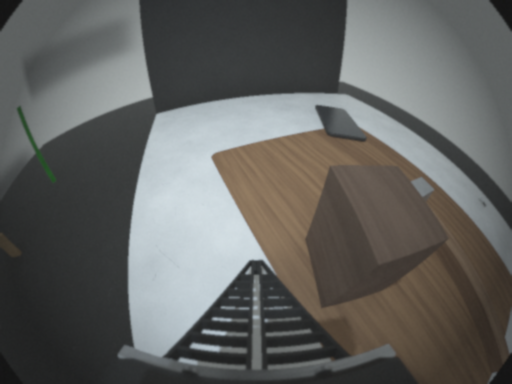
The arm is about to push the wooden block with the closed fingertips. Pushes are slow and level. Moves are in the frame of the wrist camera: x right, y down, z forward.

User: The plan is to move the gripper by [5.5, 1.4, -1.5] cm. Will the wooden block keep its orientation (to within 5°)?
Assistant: No.

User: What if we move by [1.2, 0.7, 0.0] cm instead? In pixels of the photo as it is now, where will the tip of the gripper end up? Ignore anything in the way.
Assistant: [273, 270]

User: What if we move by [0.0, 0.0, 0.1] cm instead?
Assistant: [256, 261]

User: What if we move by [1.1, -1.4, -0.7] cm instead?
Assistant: [273, 247]

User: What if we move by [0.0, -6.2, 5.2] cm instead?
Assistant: [256, 180]
